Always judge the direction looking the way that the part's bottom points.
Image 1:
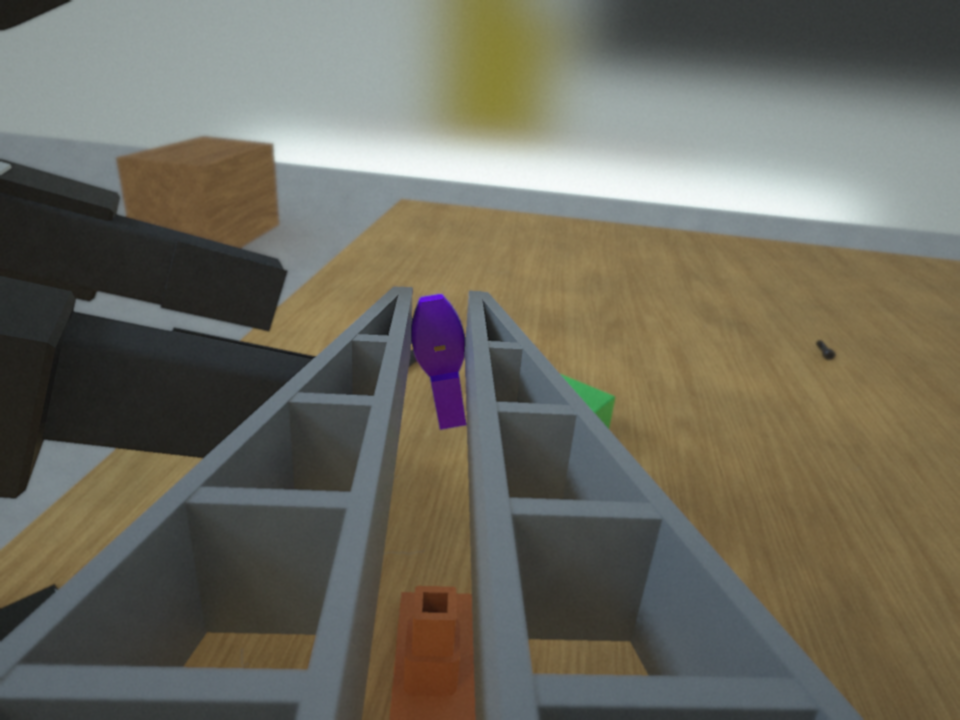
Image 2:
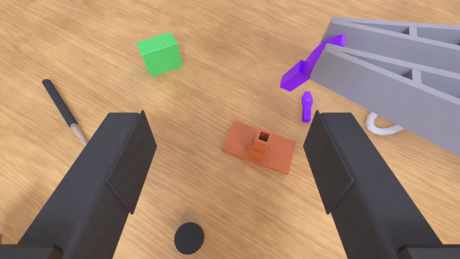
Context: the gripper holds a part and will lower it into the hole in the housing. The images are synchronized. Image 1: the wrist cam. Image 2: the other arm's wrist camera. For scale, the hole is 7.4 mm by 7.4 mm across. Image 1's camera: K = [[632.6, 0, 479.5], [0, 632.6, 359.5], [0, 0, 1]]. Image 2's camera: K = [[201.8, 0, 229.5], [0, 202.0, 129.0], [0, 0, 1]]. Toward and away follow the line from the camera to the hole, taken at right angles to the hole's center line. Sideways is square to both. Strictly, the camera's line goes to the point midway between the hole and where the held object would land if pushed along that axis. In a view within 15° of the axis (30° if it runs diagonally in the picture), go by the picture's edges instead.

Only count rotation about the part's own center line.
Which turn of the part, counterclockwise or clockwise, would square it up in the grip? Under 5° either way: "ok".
Clockwise
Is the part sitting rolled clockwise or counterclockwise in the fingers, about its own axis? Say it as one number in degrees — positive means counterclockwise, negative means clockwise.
8.5
